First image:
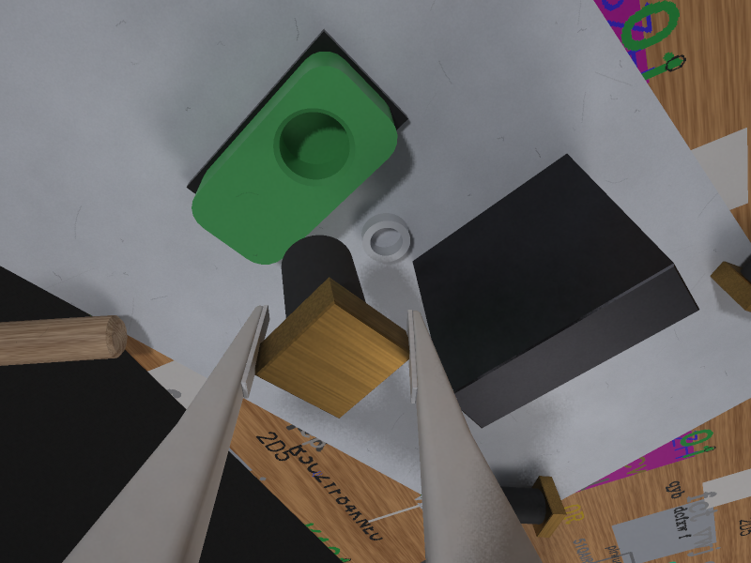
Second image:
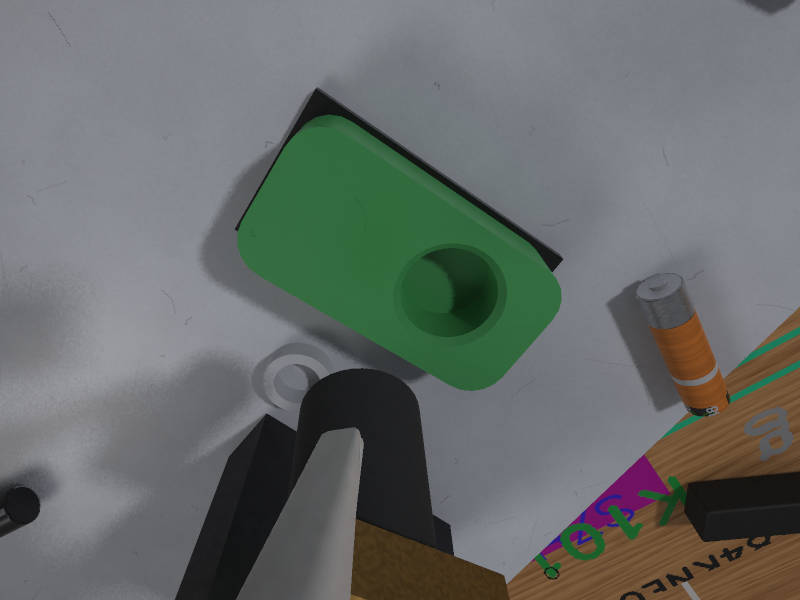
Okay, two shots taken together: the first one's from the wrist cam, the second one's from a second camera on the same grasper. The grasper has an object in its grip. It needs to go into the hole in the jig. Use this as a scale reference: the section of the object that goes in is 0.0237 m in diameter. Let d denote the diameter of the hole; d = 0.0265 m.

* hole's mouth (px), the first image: (314, 149)
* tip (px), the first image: (317, 266)
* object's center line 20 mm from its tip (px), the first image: (324, 302)
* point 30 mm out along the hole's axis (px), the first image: (313, 183)
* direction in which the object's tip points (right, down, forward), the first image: [-0.20, -0.56, 0.80]
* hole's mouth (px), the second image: (450, 297)
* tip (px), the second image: (360, 415)
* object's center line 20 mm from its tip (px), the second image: (359, 498)
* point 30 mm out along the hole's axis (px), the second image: (464, 354)
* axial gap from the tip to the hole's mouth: 44.8 mm
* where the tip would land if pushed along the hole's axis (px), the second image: (367, 314)
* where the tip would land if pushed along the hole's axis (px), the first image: (318, 203)
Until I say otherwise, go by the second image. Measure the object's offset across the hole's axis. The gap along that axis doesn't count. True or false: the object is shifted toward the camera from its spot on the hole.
False
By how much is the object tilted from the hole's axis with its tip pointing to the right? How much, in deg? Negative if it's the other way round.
-1
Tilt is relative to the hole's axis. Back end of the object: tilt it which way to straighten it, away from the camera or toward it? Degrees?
Toward the camera, 7°
